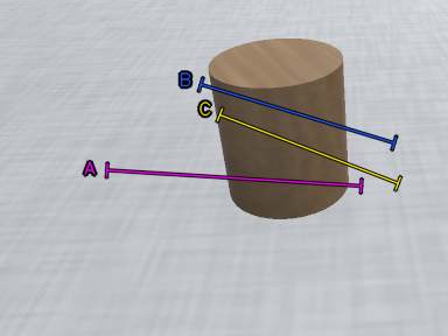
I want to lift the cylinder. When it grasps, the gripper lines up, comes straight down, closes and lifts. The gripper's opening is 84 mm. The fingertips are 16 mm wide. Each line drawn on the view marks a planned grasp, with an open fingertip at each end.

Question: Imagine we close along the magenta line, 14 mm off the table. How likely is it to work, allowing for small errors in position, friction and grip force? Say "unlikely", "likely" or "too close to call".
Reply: unlikely
